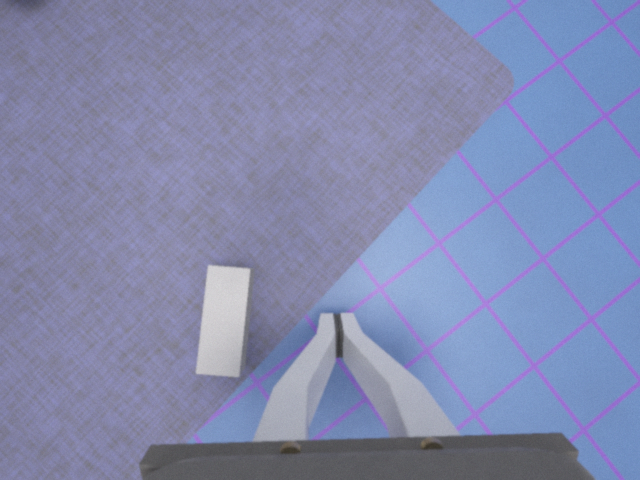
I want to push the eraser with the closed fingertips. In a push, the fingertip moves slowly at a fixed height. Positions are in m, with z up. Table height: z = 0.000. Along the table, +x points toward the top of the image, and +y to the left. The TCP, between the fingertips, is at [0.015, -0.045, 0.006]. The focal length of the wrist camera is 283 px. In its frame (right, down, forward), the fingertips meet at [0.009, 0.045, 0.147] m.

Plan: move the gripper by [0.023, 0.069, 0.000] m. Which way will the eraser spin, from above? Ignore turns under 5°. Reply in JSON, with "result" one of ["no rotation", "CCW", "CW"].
{"result": "CCW"}

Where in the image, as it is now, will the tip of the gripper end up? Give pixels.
[204, 281]
